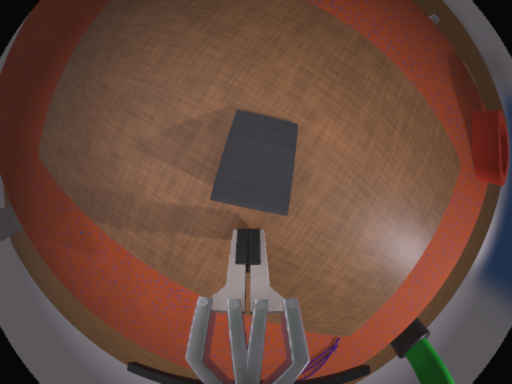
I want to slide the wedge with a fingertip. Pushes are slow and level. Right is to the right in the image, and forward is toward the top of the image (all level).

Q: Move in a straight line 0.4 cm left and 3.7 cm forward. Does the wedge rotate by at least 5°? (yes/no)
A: yes
